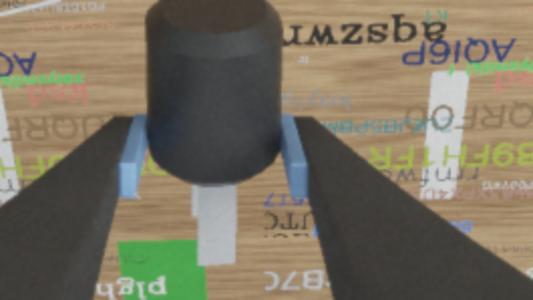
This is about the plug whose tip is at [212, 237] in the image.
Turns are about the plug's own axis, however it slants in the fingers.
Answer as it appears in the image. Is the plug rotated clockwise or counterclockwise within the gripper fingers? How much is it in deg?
6° counterclockwise
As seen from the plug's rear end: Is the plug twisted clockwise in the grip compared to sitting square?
No
